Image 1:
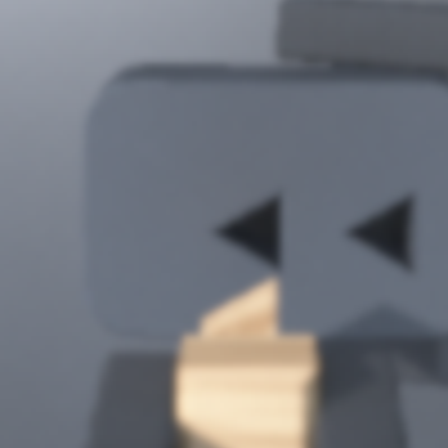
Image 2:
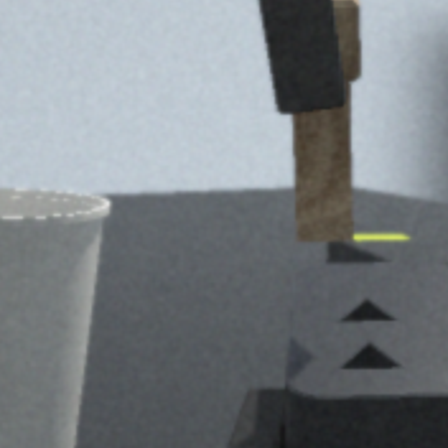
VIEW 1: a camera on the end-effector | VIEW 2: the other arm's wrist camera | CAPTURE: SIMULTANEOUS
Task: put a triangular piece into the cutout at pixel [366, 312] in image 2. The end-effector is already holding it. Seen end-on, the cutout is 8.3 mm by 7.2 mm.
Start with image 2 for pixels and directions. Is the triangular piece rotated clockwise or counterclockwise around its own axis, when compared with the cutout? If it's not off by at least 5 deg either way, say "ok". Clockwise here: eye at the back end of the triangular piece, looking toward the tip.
ok

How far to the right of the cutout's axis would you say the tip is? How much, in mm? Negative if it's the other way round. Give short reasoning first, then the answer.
Tip at x=325, y=235, cutout at x=366, y=312
Gap along the axis ≈ 12.1 mm
Pushed straight in, it lands at x=326, y=311
Its miss has a component of 40.2 px left
Scale that way ≈ 6.86 px/mm
Offset = 40.2 / 6.86 = 5.9 mm
=> -5.9

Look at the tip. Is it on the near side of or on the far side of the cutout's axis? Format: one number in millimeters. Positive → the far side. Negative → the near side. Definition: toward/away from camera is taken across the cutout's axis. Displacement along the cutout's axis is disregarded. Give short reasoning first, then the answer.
Image 2: tip at x=325, y=235, cutout at x=366, y=312
Image 1: tip at x=251, y=319, cutout at x=259, y=232
Let g be the gap along the axis, d the offset away from image 2's camera, and s the offset to the right in image 2
s ≈ -5.9 mm
In image 2 it looks 11.0 mm out along the axis: 0.89 g + 0.45 d + 0.01 s = 11.0
In image 1 it looks -0.5 mm across the axis (right is positive): -1.0 d - 0.03 s = -0.5
Solving: g = 12.1 mm, d = 0.7 mm
=> 0.7
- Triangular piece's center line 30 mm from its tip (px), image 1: x=247, y=421
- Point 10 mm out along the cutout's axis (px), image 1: x=258, y=254
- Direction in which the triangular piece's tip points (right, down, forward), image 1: [0.02, -0.07, 1.00]
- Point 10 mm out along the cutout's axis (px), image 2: x=366, y=249
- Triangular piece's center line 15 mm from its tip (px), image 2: x=322, y=133
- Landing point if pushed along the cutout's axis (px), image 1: x=252, y=288

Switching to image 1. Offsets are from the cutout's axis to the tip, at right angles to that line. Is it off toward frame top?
No
